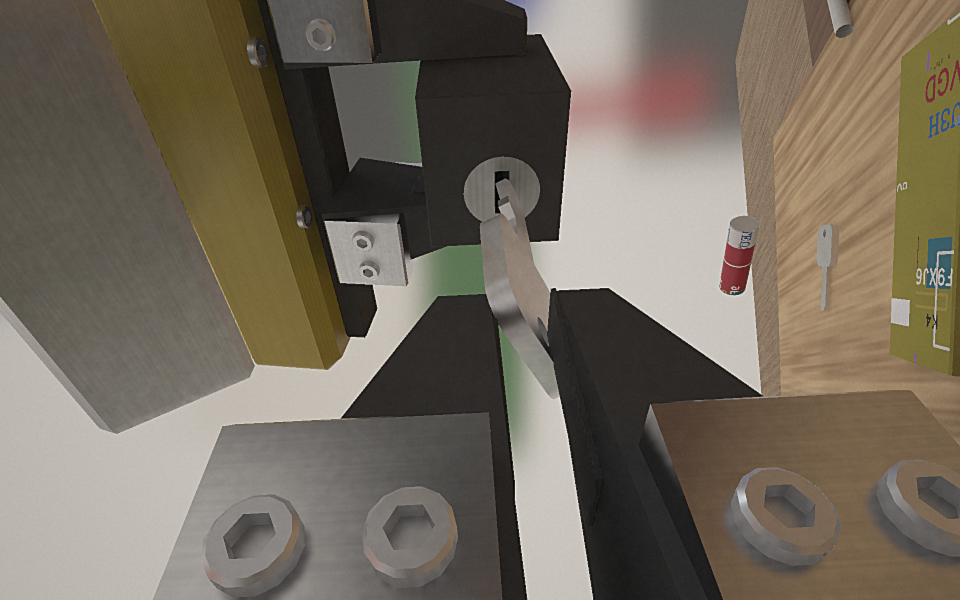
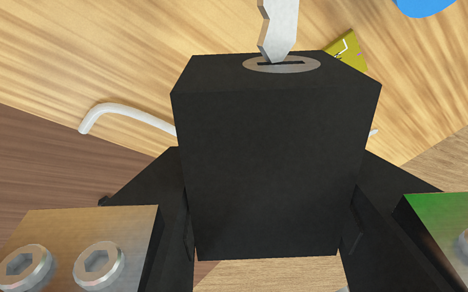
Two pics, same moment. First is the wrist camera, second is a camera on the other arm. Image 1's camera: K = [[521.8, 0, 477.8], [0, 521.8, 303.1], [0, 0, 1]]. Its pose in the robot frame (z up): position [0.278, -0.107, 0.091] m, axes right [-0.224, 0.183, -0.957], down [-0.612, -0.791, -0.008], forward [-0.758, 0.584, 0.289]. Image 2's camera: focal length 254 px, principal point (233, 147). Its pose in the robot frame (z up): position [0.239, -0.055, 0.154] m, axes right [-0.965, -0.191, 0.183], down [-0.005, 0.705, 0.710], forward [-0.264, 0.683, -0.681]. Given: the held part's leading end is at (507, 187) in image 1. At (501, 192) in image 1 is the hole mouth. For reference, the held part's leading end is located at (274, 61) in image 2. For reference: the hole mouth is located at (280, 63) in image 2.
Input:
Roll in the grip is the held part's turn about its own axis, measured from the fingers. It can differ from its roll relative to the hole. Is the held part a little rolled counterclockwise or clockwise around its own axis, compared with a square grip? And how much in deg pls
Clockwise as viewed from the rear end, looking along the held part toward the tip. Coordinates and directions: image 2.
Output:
counterclockwise, 27 degrees
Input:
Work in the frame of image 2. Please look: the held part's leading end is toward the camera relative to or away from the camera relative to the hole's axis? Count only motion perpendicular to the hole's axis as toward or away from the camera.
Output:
away
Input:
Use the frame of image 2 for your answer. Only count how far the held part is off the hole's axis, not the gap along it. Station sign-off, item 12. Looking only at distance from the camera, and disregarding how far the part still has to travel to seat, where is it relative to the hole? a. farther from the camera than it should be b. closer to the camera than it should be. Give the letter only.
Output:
a
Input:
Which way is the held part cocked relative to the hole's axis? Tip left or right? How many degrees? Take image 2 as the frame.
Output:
0 degrees
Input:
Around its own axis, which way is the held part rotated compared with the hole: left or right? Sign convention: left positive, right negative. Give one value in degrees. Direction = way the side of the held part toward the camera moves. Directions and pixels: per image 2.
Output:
-27
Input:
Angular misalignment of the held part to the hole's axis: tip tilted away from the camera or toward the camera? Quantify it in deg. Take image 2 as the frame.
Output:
0 degrees
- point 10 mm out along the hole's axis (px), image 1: (506, 222)
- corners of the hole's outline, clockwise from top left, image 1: (494, 171), (509, 170), (508, 212), (494, 213)
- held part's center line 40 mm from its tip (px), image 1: (535, 348)
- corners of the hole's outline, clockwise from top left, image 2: (256, 62), (302, 60), (305, 63), (257, 65)
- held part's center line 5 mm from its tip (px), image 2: (275, 31)
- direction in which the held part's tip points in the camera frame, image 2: [0.04, 0.86, 0.51]
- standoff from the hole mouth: 0.1 mm
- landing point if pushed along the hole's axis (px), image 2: (274, 62)
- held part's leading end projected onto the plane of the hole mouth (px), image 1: (507, 187)
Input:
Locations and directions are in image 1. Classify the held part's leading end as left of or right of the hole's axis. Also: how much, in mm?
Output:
right, 1.1 mm
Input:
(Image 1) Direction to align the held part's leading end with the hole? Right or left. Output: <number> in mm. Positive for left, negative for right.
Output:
1.1
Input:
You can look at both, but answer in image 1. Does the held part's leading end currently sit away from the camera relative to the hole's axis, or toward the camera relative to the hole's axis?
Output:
toward
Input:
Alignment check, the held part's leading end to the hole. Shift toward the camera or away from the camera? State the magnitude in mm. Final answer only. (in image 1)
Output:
away, 0.8 mm
